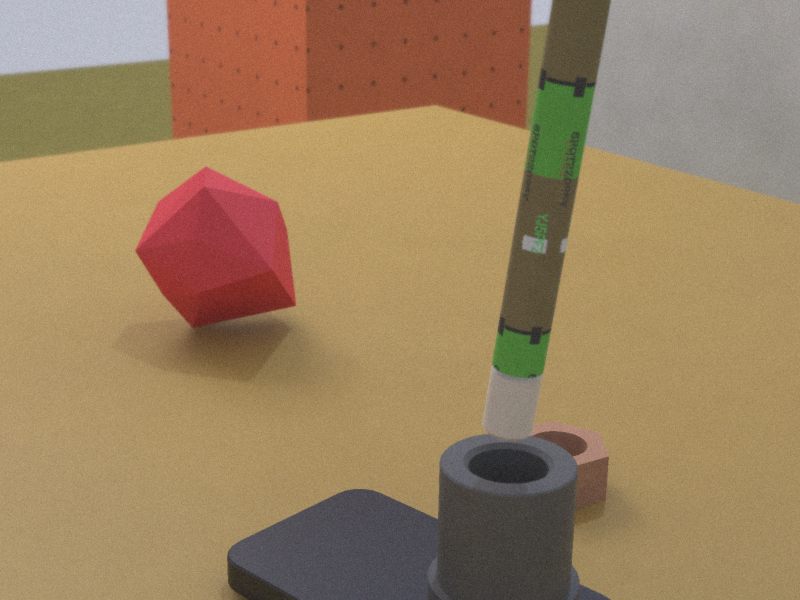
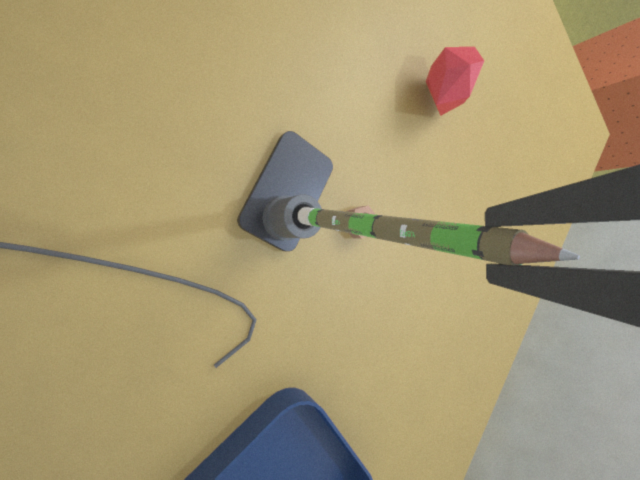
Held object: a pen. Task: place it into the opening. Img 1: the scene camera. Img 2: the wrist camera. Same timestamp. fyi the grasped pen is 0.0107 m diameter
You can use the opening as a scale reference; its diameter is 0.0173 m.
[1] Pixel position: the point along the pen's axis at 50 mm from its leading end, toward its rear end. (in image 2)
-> (349, 222)

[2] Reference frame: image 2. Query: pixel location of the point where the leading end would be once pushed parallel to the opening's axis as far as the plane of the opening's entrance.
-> (298, 216)

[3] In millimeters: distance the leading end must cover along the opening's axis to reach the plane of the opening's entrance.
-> 9.3 mm

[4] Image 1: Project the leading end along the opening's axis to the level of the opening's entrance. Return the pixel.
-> (504, 471)

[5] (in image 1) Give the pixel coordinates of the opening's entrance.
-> (508, 462)

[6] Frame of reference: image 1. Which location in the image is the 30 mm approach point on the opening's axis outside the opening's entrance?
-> (514, 331)

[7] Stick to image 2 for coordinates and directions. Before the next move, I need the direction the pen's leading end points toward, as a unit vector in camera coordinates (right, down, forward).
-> [-0.50, -0.13, 0.86]

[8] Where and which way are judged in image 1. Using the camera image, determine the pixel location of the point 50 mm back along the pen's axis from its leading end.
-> (546, 202)

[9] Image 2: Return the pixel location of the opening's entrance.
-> (304, 216)

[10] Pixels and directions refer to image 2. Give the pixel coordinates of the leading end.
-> (304, 215)

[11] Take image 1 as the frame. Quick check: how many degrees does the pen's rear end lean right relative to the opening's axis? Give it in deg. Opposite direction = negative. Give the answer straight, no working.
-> 6.5

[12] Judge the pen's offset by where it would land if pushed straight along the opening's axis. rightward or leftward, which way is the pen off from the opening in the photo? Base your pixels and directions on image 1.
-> leftward

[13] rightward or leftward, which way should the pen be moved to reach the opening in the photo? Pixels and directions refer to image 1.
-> rightward

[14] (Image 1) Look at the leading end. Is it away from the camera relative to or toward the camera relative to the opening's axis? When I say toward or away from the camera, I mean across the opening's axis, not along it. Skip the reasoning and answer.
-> Toward

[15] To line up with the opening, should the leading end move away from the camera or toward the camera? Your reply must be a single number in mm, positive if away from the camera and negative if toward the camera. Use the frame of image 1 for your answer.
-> 4.4

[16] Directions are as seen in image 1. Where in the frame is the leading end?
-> (506, 431)

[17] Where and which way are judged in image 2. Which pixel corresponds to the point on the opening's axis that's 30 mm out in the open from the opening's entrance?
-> (327, 214)
